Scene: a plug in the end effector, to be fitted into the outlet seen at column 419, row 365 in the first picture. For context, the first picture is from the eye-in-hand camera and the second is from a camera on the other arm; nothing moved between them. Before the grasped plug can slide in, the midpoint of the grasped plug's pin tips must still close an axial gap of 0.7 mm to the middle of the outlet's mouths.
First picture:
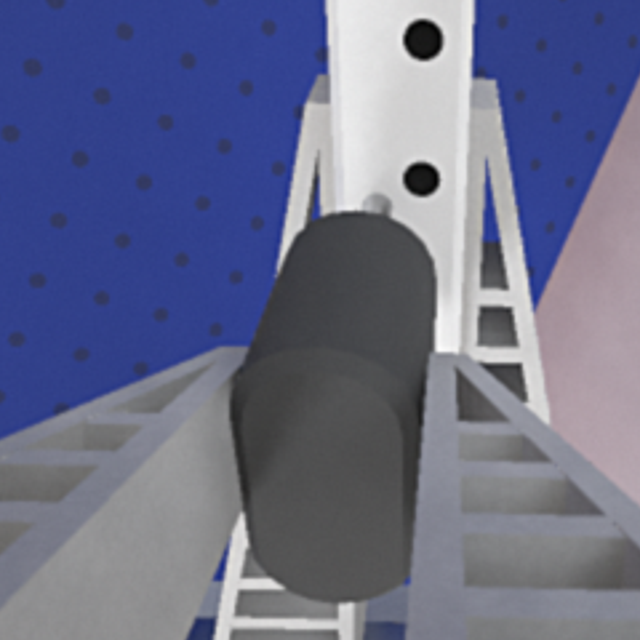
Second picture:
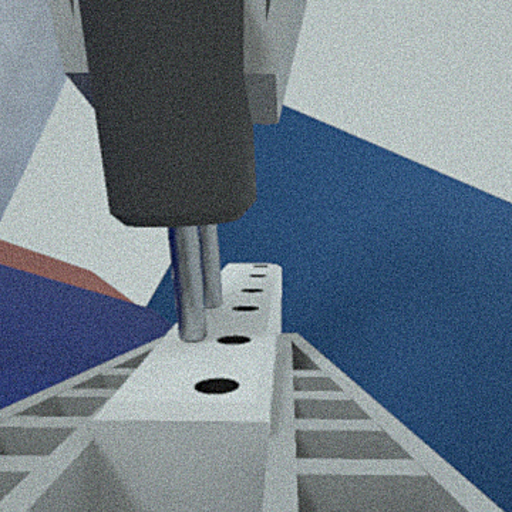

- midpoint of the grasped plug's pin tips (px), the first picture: [379, 263]
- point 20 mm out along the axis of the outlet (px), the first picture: [414, 443]
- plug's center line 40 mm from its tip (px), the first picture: [339, 441]
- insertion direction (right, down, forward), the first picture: [0.00, -0.56, 0.83]
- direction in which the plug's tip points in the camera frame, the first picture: [0.05, -0.60, 0.80]
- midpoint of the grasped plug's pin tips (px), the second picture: [203, 321]
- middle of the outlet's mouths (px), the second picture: [226, 359]
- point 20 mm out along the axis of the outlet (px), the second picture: [222, 207]
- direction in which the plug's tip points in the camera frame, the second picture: [0.03, 0.94, 0.33]
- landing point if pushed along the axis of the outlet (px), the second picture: [203, 325]
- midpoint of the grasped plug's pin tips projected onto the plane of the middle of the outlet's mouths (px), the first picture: [379, 261]
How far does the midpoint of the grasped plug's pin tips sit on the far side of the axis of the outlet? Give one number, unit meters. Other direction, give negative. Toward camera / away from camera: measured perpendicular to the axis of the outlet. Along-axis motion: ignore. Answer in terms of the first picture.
-0.0178
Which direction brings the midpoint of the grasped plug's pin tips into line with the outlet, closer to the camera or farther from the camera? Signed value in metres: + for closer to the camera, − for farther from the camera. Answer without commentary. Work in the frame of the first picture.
-0.0178
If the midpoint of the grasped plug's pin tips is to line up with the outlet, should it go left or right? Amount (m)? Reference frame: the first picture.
right, 0.0077 m
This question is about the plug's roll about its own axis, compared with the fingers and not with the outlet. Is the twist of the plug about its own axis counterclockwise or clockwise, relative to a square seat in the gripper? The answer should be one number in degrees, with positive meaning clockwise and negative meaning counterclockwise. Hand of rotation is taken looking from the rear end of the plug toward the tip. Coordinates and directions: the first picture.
0
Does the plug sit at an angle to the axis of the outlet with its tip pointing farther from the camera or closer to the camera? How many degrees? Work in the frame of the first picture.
closer, 3°
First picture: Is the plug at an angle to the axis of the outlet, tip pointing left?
no
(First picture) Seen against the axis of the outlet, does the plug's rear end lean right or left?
left
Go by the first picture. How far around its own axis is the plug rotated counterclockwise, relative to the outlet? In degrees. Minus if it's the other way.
0
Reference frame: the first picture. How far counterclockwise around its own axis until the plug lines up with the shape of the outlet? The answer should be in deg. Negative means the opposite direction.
0
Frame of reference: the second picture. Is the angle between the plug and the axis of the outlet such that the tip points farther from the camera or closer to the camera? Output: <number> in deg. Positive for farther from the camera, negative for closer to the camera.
+2
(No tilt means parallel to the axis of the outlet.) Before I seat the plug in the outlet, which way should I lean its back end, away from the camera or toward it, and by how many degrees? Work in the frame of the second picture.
Away from the camera, by 2 degrees.
